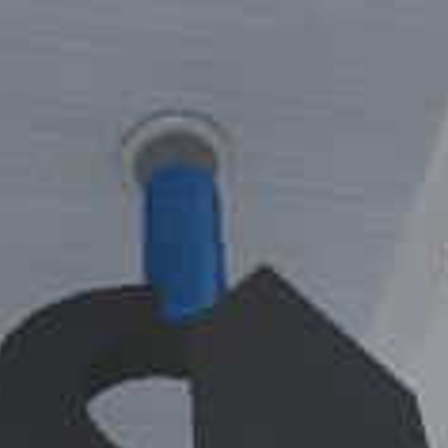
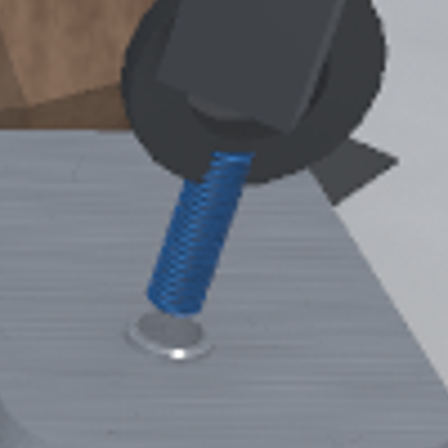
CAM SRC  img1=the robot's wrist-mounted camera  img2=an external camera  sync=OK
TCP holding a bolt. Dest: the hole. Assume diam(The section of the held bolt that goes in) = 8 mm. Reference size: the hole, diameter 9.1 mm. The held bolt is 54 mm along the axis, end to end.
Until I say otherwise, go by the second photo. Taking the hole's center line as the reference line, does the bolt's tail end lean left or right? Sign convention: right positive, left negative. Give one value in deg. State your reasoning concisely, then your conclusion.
Tip at (173, 300)
20 mm back along its center line: (216, 178)
If it were straight, that would be at (202, 170)
The difference has a component of 14.8 px right
At about 7.72 px/mm, that's 14.8 / 7.72 = 1.9 mm
Its tail end leans asin(1.9 / 20) = 5° that way, so its tip points left
Answer: 5

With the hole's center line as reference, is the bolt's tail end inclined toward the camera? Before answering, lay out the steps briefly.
If it were straight, the bolt would be seen about 60° from end-on
It's seen about 58° from end-on
Its tail end leans 60 - 58 = 2° toward the camera, so its tip points away from the camera
Answer: Yes

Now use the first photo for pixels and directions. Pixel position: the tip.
(180, 194)

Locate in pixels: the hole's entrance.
(175, 166)

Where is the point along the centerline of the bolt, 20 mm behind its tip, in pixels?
(185, 307)

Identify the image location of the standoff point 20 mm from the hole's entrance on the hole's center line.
(190, 290)

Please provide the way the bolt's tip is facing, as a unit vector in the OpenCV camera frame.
[-0.09, -0.46, 0.88]

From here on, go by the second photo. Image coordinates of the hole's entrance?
(170, 329)

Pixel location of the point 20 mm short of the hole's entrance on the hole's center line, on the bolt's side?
(199, 200)

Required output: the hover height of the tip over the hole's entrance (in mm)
4.2 mm

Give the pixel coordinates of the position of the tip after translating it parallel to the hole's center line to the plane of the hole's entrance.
(167, 327)

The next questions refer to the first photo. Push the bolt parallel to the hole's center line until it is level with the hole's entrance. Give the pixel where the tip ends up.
(177, 170)

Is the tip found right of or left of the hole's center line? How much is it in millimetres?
Right, 0.1 mm
